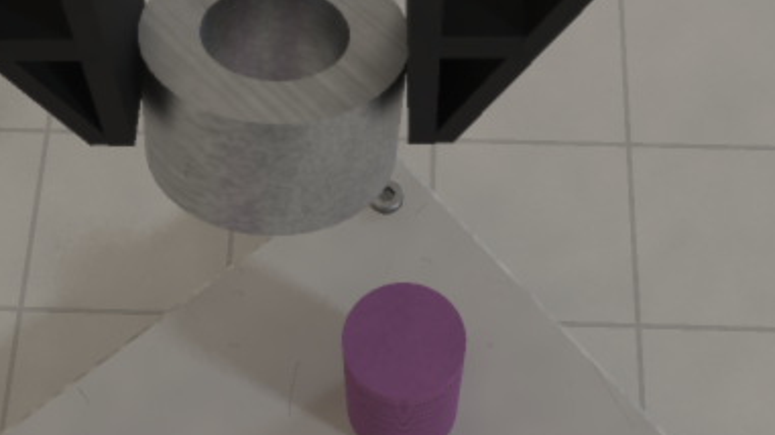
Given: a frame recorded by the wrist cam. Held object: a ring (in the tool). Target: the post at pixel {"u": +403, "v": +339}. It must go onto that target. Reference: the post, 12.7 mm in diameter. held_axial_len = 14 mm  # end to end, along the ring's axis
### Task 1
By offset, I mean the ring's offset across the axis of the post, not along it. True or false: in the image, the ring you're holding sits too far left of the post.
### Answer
True
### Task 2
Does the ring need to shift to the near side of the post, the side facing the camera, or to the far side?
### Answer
near
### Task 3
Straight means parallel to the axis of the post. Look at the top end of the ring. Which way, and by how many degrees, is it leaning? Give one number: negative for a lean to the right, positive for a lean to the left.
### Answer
-6.0°
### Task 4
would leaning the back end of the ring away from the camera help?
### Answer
no
